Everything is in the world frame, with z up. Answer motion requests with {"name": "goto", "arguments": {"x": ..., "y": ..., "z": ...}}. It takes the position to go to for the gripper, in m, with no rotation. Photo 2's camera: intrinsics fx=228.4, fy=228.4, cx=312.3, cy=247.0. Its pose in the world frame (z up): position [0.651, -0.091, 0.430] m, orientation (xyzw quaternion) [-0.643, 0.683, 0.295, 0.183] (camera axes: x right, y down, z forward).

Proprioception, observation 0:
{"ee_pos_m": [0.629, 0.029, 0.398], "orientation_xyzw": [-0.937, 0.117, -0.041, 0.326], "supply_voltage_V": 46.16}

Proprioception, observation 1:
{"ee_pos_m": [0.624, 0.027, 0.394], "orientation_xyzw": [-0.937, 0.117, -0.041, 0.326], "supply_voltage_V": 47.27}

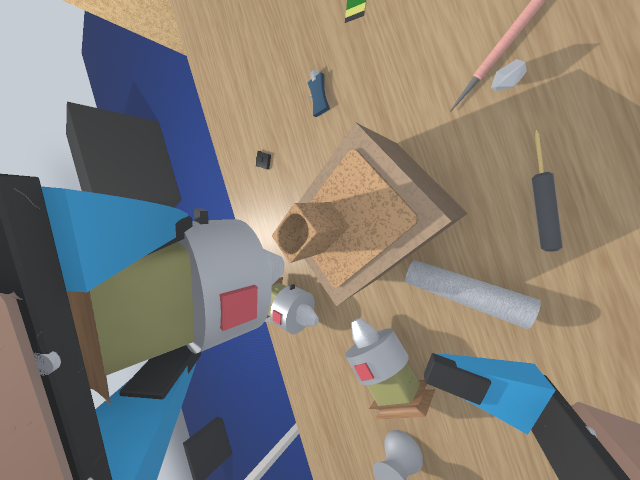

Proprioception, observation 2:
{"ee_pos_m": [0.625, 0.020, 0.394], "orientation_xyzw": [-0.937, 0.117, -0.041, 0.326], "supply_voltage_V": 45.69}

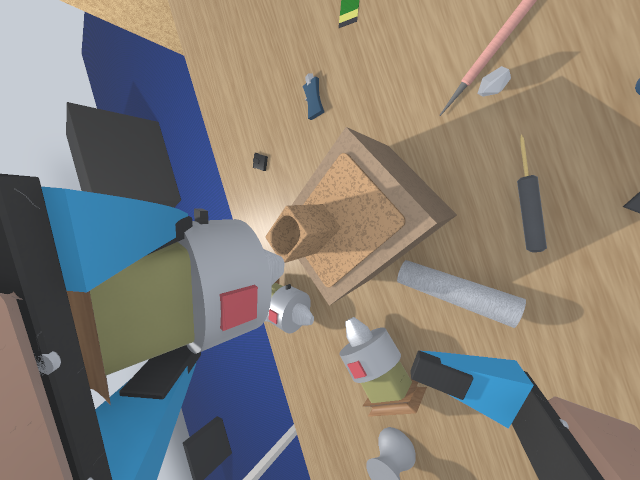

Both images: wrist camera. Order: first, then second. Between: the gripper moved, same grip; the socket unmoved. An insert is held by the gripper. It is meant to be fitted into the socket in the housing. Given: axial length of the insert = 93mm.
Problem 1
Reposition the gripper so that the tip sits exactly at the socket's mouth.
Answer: {"name": "goto", "arguments": {"x": 0.641, "y": 0.033, "z": 0.375}}

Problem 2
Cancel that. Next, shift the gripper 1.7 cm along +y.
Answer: {"name": "goto", "arguments": {"x": 0.625, "y": 0.037, "z": 0.394}}

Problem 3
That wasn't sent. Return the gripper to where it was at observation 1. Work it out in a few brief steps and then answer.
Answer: Now at [0.625, 0.020, 0.394]
Move by [-0.001, 0.007, 0.000]
x: 0.625 - 0.001 = 0.624
y: 0.020 + 0.007 = 0.027
z: 0.394 + 0.000 = 0.394
So: {"name": "goto", "arguments": {"x": 0.624, "y": 0.027, "z": 0.394}}
